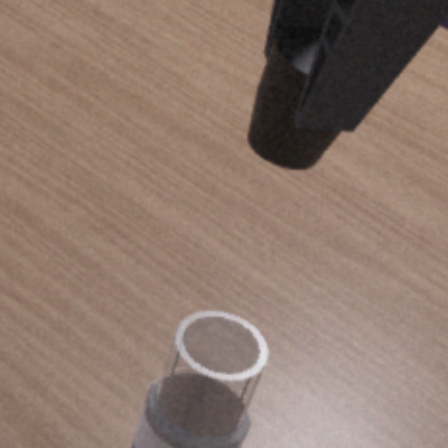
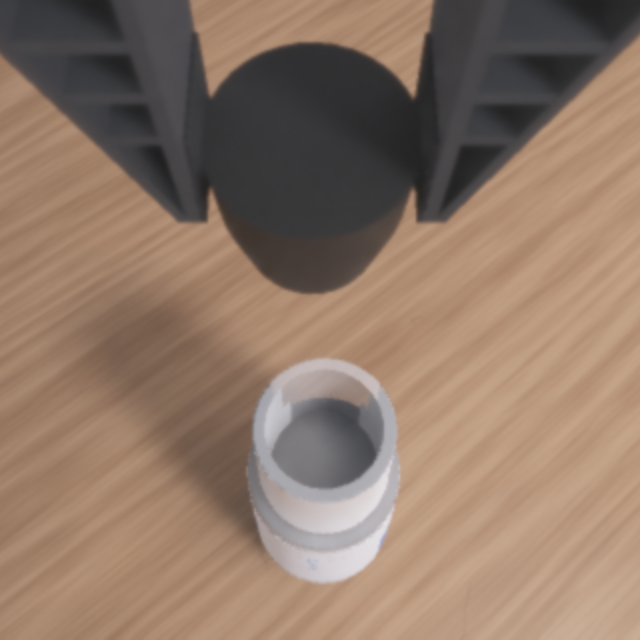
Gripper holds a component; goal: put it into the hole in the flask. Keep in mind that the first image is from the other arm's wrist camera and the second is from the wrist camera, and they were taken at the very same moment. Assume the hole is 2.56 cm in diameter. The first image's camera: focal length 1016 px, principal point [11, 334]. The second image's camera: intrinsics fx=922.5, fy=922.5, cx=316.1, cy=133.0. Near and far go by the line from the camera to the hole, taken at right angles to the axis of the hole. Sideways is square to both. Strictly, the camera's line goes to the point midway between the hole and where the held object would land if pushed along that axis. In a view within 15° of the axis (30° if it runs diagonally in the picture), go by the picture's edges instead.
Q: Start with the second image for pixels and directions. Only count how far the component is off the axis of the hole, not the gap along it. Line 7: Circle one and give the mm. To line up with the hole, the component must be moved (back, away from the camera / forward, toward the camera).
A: Forward, toward the camera, 4 mm
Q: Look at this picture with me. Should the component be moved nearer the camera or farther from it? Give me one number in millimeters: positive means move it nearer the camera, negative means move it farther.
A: +4 mm
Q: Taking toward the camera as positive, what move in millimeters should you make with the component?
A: 4 mm
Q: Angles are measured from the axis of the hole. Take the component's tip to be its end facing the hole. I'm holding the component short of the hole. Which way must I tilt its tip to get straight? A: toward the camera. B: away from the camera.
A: A
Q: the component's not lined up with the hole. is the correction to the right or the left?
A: to the right
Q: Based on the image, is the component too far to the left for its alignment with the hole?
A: Yes
